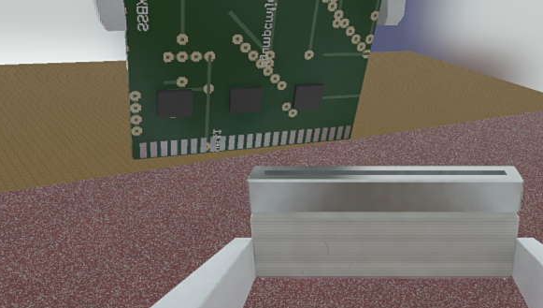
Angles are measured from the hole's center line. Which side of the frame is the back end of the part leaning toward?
Right

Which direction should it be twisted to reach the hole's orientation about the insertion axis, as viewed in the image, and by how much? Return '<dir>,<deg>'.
clockwise,29

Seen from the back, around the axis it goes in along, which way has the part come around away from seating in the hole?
Counterclockwise

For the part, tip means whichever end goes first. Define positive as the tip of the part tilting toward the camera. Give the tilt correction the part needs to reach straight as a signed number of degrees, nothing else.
15

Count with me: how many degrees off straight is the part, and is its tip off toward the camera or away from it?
15 degrees, away from the camera.

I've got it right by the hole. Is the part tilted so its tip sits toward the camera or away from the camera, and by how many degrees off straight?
Tip away from the camera, 15°

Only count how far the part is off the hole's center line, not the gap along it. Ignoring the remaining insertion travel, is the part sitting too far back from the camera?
Yes.

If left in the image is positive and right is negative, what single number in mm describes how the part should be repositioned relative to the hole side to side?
-28 mm
